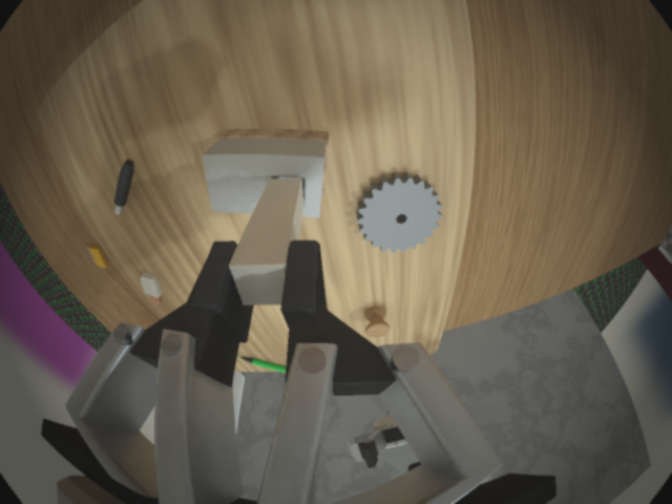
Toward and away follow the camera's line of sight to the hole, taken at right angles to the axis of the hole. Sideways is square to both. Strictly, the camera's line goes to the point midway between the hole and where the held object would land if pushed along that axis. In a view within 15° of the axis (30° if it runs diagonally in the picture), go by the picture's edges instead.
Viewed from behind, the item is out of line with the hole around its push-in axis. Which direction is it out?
Counterclockwise

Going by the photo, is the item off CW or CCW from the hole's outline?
It's off 6° CCW.

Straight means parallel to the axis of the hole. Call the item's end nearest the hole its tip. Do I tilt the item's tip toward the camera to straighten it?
Yes.

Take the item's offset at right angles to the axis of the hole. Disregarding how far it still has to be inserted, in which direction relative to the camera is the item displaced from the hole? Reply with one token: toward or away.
toward

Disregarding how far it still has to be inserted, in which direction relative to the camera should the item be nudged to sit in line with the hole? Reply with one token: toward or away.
away

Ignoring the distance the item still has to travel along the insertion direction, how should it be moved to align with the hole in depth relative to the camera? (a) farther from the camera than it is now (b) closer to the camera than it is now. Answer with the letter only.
a
